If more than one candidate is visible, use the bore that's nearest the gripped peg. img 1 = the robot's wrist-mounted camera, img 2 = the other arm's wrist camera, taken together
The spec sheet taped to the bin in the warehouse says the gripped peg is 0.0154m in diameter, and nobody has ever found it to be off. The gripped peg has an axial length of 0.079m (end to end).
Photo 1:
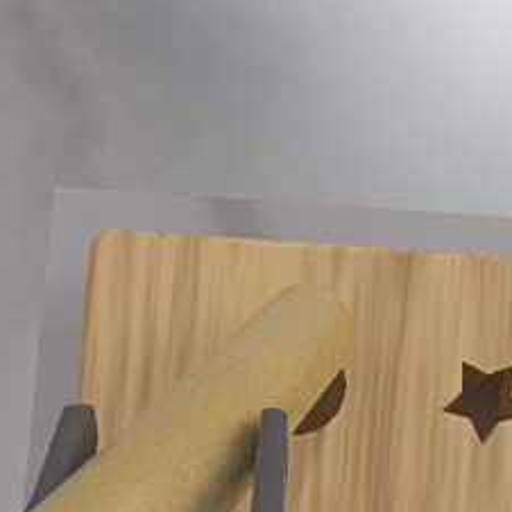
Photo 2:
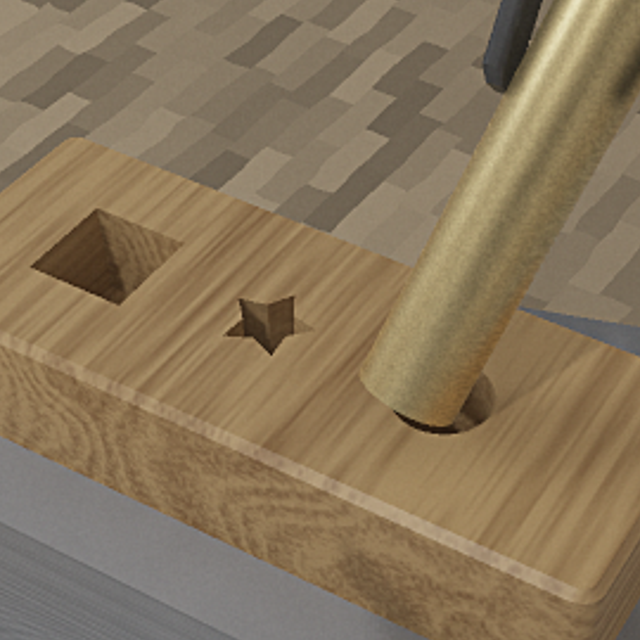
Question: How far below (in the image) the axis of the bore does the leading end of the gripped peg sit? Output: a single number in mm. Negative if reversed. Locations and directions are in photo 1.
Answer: -8
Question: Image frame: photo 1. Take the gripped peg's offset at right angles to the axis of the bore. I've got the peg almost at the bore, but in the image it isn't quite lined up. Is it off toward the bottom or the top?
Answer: top
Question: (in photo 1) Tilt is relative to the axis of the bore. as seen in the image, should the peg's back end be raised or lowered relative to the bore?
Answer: it should be raised.
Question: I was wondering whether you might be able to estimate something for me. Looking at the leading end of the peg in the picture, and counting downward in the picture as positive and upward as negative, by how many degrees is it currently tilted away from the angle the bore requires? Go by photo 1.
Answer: -29°
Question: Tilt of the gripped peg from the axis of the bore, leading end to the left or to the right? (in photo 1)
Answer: Right
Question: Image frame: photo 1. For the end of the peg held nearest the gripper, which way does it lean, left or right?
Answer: left
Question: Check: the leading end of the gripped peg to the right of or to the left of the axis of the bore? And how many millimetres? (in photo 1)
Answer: Right, 2 mm
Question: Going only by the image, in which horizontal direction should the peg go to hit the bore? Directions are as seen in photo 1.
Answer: Leftward
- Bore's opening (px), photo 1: [296, 385]
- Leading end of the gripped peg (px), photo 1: [309, 330]
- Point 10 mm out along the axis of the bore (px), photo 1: [293, 375]
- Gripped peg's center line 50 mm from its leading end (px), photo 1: [187, 461]
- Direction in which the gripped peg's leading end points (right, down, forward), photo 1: [0.28, -0.43, 0.86]
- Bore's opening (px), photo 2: [442, 395]
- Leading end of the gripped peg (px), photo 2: [406, 395]
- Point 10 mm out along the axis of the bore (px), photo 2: [445, 346]
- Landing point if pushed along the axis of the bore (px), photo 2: [406, 424]
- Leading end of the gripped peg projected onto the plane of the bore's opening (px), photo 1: [310, 338]
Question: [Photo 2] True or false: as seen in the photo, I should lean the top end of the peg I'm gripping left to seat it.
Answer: True
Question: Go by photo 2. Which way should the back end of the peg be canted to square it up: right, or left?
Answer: It should be canted left.
